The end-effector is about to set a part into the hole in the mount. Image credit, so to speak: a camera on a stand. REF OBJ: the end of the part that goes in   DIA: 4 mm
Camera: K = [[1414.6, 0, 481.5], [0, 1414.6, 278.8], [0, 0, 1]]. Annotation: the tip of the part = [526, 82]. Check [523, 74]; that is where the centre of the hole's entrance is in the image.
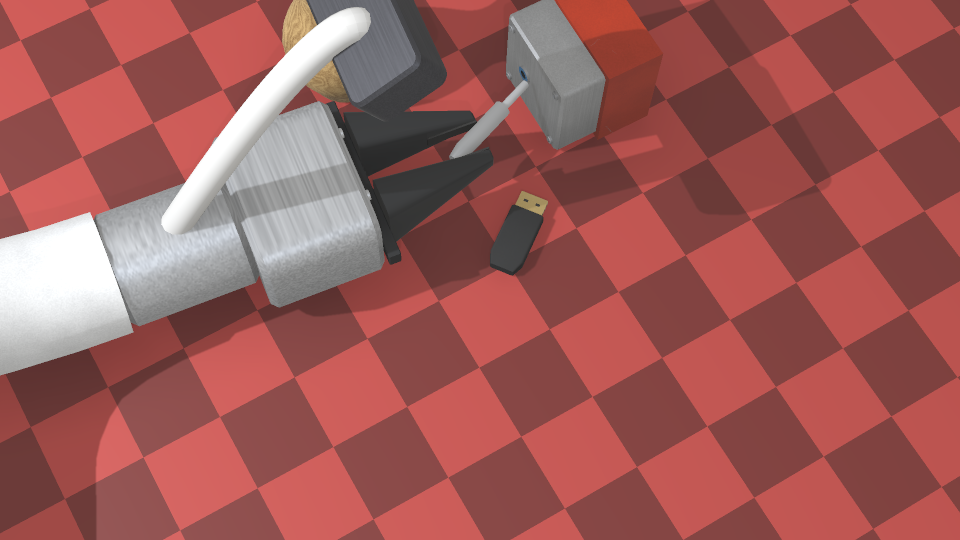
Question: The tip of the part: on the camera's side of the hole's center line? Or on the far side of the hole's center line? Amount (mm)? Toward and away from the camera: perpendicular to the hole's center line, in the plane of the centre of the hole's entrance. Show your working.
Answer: Tip at [526, 82], hole at [523, 74]
Gap along the axis ≈ 1.8 mm
Pushed straight in, it lands at [529, 81]
Its miss has a component of 3.5 px towards the camera
Scale that way ≈ 0.59 px/mm
Offset = 3.5 / 0.59 = 5.9 mm
Answer: Camera's side, 5.9 mm
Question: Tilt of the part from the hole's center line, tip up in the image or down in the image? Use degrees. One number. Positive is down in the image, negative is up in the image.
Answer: -19
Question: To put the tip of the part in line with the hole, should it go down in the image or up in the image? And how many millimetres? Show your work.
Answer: Tip at [526, 82], hole at [523, 74]
Gap along the axis ≈ 1.8 mm
Pushed straight in, it lands at [529, 81]
Its miss has a component of 8.8 px down in the image
Scale that way ≈ 2.07 px/mm
Offset = 8.8 / 2.07 = 4.3 mm
Answer: Up, 4.3 mm
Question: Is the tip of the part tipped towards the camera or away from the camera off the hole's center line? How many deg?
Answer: Away, 9°
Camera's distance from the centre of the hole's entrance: 69.7 cm
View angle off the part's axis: 66°
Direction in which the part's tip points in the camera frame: [0.64, -0.71, 0.30]
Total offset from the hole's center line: 7.3 mm
